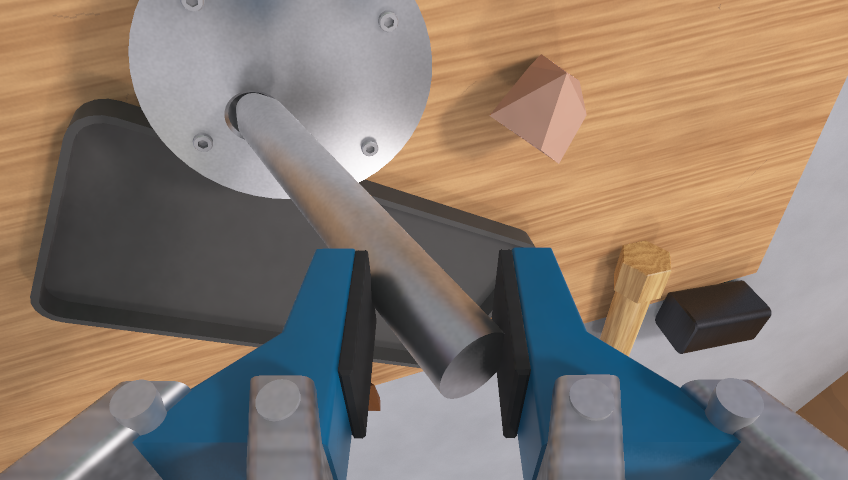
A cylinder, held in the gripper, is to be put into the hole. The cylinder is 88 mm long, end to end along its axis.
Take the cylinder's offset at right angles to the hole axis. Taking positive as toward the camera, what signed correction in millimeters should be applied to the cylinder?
-3 mm
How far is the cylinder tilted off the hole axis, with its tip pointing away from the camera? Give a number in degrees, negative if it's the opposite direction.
5
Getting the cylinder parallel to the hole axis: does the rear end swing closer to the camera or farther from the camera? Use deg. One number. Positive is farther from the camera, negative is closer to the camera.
5
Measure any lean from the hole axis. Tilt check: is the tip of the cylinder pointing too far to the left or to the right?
left
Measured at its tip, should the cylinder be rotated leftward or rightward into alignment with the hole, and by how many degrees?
Rightward, 18°
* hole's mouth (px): [254, 116]
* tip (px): [253, 109]
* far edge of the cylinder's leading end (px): [254, 124]
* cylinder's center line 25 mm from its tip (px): [293, 156]
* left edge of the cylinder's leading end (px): [235, 111]
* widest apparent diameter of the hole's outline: 53 px
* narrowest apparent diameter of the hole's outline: 44 px
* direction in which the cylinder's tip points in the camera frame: [-0.55, -0.54, 0.64]
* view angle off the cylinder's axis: 29°
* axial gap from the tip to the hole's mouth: 3 mm
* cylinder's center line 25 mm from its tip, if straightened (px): [255, 167]
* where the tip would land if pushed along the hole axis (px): [252, 104]
